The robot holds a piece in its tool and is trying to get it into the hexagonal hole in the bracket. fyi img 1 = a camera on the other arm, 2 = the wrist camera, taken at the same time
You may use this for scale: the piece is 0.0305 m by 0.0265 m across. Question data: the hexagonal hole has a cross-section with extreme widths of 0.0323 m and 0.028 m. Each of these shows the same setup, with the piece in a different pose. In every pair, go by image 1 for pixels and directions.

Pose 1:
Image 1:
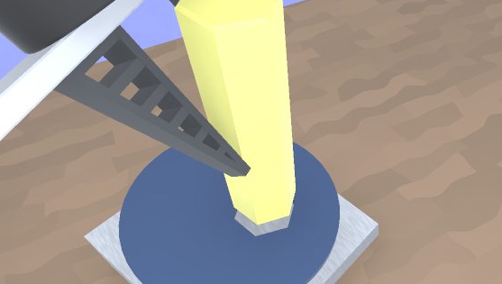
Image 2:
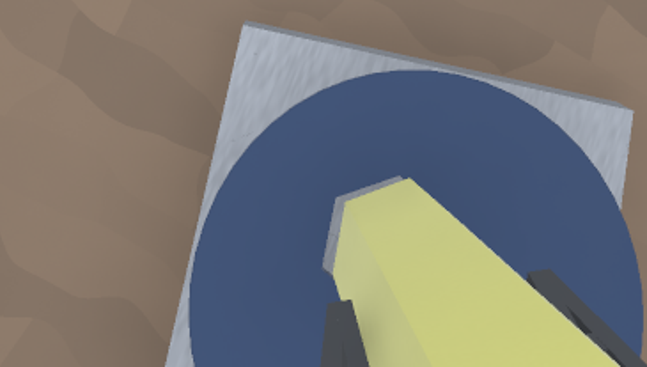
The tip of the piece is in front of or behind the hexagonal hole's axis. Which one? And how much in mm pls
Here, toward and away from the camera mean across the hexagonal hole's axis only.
In front, 1.6 mm

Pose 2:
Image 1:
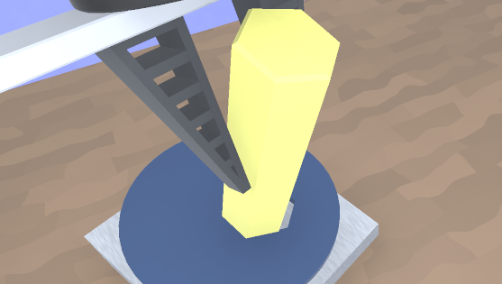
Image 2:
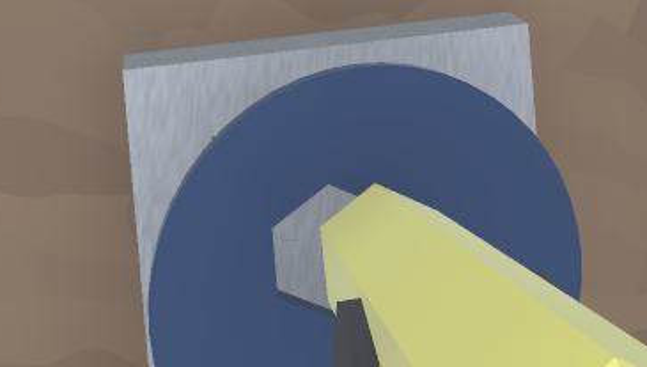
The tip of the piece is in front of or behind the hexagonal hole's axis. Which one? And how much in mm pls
In front, 7.8 mm

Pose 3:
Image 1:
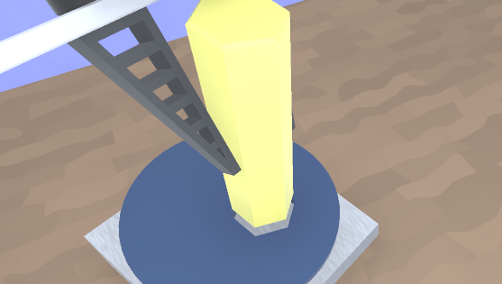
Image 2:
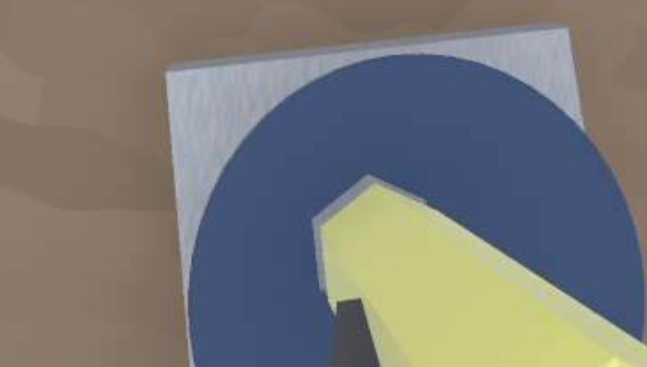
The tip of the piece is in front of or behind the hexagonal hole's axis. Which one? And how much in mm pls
0.0 mm

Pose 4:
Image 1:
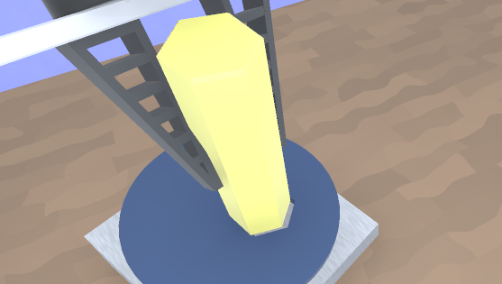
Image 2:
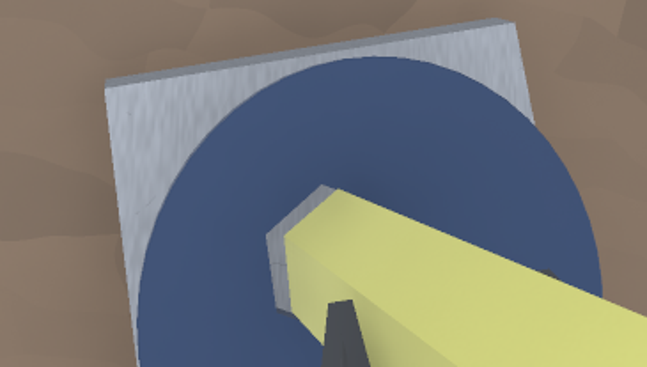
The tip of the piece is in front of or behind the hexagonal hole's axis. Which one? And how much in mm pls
In front, 1.2 mm
